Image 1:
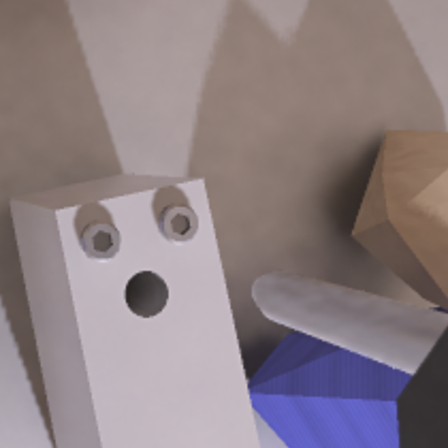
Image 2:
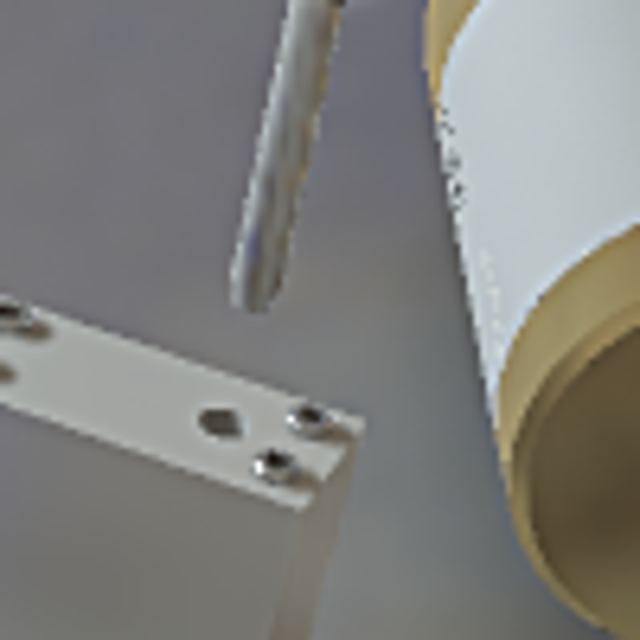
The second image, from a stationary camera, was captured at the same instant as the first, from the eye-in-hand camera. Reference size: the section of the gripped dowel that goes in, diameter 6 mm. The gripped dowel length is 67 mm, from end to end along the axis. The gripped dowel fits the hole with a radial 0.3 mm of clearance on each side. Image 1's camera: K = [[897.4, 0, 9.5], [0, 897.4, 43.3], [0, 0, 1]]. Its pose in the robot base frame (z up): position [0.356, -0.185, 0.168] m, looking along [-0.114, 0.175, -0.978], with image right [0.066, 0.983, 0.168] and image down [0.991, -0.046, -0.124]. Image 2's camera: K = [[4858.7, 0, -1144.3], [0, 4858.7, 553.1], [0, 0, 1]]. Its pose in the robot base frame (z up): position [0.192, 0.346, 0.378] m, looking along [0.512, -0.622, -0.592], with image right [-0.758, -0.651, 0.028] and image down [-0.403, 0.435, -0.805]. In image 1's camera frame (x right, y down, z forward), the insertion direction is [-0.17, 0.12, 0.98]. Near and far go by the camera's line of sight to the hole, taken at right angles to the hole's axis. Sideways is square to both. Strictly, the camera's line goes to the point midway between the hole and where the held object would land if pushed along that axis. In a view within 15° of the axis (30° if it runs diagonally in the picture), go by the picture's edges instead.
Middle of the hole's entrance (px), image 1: (146, 294)
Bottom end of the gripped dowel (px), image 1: (266, 291)
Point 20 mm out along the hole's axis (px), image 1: (198, 318)
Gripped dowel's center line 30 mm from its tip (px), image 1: (424, 342)
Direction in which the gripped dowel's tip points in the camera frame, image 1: [-0.19, 0.12, 0.97]
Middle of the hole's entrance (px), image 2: (223, 423)
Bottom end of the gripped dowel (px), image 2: (251, 303)
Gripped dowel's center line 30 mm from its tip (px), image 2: (298, 88)
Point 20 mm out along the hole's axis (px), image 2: (256, 287)
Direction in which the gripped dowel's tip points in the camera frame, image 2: [-0.01, 0.80, 0.60]
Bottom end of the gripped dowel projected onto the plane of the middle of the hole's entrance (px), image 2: (214, 459)
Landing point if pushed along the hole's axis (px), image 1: (196, 268)
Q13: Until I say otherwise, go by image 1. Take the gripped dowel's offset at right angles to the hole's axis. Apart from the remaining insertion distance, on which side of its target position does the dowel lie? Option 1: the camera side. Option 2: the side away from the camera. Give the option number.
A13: 2
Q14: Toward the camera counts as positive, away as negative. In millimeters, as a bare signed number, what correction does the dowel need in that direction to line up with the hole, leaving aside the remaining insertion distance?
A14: 5.9
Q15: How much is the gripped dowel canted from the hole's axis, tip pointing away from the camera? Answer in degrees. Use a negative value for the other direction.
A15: -1.3
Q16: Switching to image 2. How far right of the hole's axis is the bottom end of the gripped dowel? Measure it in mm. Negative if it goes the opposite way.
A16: -0.1
